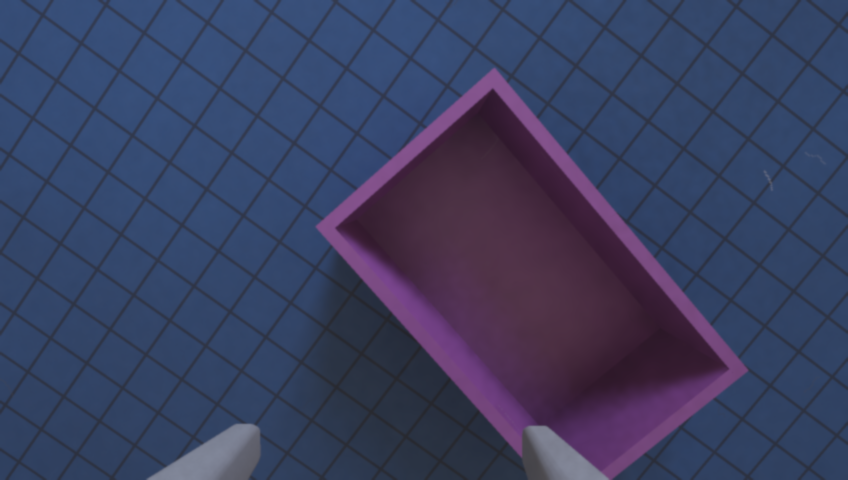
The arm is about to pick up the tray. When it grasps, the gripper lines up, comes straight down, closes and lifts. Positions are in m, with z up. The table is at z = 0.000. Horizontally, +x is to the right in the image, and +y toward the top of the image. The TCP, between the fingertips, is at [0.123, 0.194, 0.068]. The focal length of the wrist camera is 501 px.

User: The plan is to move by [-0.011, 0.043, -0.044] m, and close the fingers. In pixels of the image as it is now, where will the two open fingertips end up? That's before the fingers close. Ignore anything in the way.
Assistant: [267, 259] and [468, 259]

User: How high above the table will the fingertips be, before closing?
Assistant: 0.024 m

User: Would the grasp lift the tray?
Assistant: Yes
